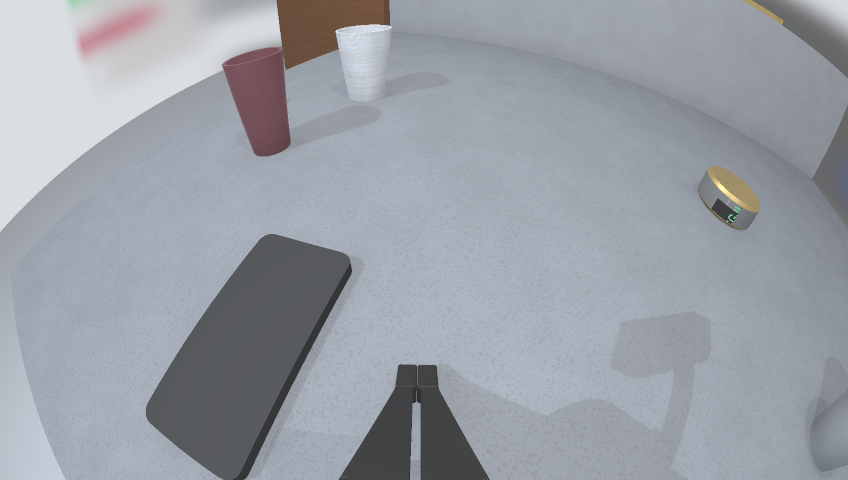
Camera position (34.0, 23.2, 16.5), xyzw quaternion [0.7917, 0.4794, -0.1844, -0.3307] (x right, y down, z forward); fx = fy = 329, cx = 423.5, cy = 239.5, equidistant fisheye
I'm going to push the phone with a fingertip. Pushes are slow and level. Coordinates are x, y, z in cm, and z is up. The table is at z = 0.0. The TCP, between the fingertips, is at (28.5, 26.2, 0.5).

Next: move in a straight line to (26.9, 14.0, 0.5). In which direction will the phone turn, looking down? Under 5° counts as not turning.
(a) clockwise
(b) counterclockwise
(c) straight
a

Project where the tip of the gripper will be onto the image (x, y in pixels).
(198, 422)

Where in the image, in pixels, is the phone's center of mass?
(247, 339)
